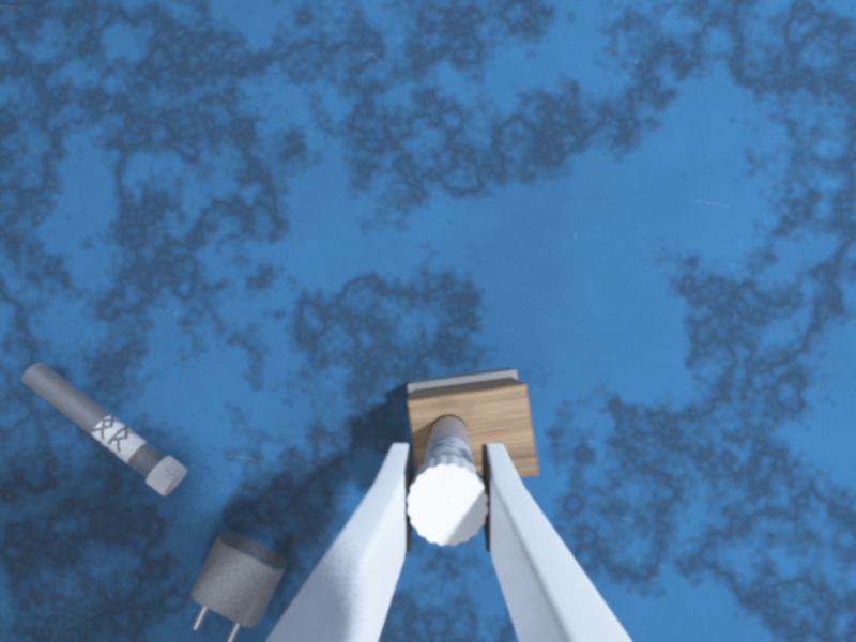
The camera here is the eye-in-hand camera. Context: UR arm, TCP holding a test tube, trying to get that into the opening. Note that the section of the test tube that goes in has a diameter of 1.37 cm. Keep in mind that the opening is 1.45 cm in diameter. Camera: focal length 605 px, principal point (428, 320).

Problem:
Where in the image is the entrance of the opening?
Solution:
(448, 433)
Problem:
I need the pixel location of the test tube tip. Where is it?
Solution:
(449, 434)
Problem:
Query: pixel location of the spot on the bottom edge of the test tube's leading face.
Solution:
(449, 451)
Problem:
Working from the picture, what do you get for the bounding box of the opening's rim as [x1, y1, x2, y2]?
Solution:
[429, 414, 467, 453]
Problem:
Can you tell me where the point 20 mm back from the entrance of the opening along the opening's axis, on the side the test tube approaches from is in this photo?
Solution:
(448, 442)
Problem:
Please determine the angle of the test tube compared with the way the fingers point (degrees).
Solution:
11
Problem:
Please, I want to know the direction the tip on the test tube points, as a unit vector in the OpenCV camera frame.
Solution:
[0.04, 0.03, 1.00]
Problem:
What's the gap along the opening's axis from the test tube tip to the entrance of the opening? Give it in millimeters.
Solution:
Hard to tell from nearly end-on: roughly 0 to 22 mm. A look from the side would settle it.
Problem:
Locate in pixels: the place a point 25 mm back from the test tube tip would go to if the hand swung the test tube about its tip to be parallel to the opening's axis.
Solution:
(449, 445)
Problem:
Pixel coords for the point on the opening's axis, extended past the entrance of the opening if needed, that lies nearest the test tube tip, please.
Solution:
(448, 435)
